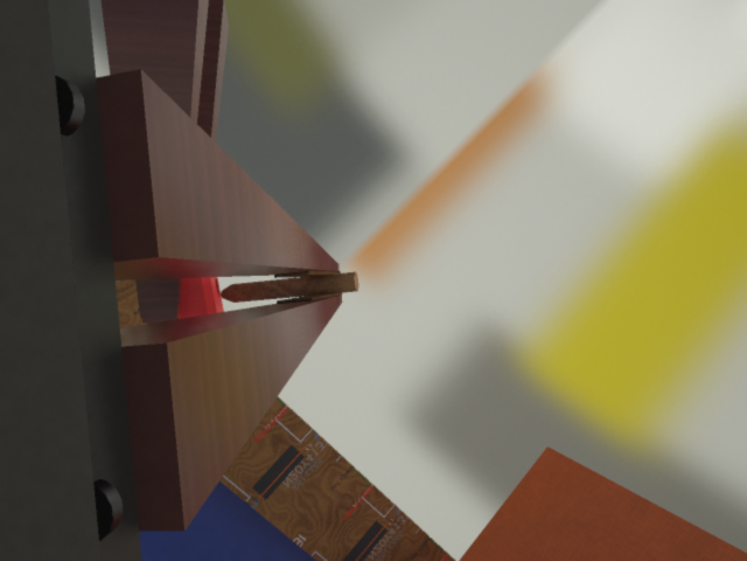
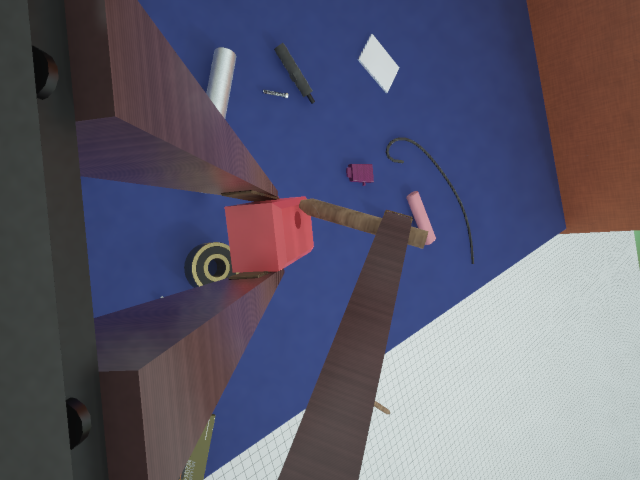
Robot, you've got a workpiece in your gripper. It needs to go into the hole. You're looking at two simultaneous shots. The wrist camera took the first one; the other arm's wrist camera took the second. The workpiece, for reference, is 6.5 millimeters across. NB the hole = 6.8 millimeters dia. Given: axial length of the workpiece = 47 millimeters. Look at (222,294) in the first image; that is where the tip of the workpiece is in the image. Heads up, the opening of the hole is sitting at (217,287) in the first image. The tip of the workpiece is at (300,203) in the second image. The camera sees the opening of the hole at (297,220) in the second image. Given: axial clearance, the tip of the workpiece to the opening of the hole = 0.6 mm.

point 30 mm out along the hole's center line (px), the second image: (379,214)
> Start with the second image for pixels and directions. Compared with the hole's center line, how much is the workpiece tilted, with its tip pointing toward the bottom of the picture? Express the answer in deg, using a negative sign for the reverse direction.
-20
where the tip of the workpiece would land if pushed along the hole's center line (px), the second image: (298,204)
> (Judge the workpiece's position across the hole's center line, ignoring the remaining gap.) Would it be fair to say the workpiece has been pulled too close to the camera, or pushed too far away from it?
pushed
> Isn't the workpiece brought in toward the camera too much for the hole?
No
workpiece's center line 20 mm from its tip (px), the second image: (351,218)
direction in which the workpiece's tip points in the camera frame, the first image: [-0.98, 0.09, 0.18]
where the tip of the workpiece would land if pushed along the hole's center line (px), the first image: (221,294)
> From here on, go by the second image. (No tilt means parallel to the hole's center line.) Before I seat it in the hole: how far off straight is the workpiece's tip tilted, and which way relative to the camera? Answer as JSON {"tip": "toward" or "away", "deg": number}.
{"tip": "toward", "deg": 5}
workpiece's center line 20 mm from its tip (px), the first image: (277,289)
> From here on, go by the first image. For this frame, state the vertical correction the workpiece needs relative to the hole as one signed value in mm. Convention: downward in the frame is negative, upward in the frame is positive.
+3 mm
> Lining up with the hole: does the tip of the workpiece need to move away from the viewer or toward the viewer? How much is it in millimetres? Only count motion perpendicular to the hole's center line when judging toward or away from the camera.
toward, 6 mm
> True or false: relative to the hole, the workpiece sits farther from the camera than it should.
True
